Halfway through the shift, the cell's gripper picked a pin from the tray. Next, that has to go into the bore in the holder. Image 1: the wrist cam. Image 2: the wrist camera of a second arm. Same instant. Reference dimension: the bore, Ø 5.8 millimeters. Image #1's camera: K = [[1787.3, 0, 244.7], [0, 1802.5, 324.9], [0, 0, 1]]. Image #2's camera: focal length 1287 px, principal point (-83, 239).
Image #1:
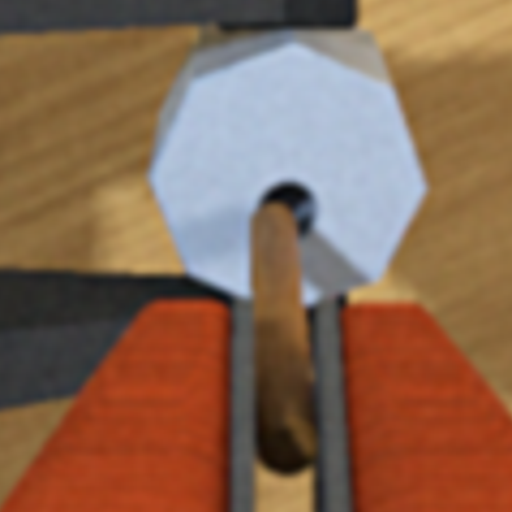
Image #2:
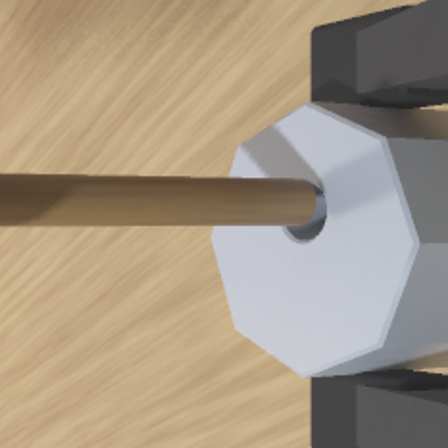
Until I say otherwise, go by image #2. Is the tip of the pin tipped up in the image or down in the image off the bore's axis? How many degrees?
0°
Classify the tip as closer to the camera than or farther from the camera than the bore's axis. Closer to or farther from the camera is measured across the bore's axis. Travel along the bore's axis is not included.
Closer
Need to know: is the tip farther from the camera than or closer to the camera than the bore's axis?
Closer
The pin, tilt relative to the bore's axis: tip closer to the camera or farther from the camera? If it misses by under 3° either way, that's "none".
none
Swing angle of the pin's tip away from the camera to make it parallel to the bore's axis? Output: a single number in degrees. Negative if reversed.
0
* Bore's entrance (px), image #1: (287, 211)
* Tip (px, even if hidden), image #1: (272, 224)
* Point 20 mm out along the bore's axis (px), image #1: (292, 276)
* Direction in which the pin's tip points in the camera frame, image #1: [-0.01, -0.34, 0.94]
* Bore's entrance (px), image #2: (302, 211)
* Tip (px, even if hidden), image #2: (303, 202)
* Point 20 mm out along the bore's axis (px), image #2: (141, 209)
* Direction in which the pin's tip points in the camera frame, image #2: [0.88, -0.01, 0.48]
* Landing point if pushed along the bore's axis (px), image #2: (313, 202)
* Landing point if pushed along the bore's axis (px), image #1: (271, 219)
